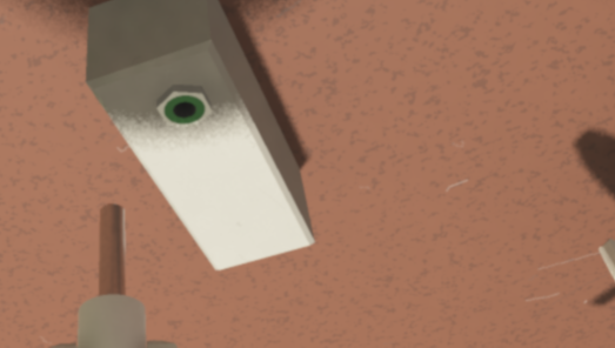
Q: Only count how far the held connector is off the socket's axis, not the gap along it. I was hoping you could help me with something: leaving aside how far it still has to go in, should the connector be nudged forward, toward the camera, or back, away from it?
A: back
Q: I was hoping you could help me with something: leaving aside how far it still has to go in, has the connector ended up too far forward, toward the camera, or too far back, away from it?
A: forward
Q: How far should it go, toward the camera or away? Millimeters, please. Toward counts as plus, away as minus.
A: -4.6 mm
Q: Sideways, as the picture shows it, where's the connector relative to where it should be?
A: Too far left
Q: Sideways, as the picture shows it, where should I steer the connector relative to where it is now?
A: Further right
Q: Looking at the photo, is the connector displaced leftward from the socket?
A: Yes
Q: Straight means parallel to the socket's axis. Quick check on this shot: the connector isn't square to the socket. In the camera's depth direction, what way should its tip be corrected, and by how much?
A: Away from the camera, 3°
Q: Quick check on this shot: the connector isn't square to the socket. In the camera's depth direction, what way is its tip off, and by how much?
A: Toward the camera, 3°
